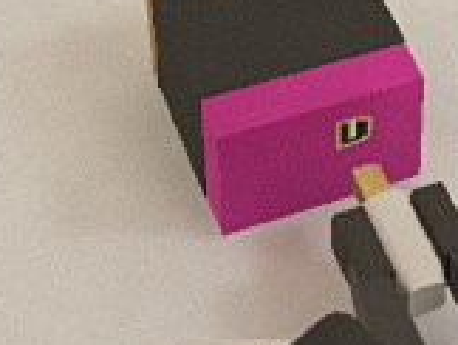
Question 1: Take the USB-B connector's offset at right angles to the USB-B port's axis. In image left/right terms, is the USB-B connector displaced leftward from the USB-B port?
Yes

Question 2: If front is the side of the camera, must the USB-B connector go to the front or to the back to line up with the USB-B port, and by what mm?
To the front, 2 mm.
